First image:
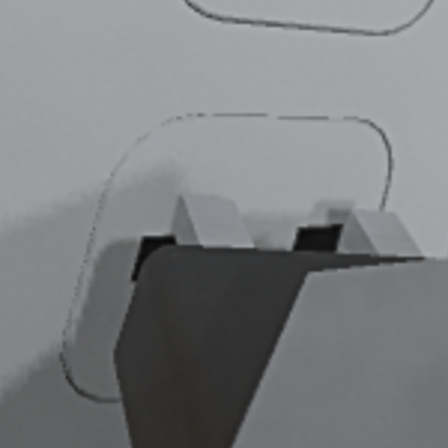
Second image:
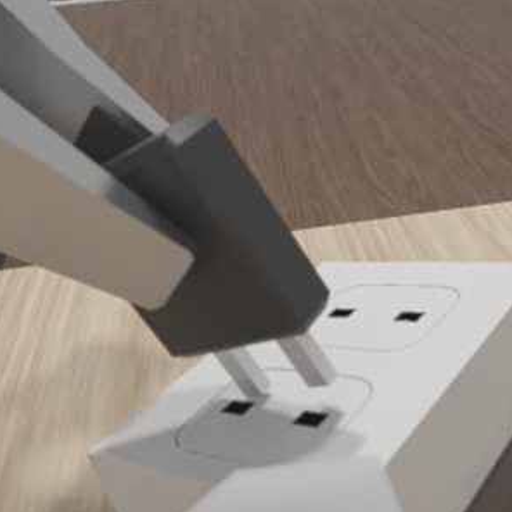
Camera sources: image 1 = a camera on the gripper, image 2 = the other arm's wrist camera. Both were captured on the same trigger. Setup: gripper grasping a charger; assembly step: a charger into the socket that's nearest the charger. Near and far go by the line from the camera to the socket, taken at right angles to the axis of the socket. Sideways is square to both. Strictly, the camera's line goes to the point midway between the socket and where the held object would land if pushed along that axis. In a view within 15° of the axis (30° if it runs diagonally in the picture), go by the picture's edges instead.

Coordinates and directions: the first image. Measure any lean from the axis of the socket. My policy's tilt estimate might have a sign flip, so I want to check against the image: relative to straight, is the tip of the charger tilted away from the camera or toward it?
The tip is tilted away from the camera.
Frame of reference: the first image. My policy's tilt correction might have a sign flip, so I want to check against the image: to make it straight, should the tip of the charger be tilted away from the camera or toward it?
The tip should be tilted toward the camera.
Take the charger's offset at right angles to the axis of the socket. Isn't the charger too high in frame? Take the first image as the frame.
Yes
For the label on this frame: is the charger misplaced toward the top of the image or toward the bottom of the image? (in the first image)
Top
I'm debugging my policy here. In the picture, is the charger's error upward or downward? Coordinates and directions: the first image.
Upward
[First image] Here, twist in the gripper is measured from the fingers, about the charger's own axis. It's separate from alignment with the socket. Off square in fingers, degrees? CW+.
+28°
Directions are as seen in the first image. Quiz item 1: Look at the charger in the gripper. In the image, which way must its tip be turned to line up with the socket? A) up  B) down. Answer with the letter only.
B
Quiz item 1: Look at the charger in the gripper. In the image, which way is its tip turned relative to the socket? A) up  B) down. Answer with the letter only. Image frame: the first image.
A
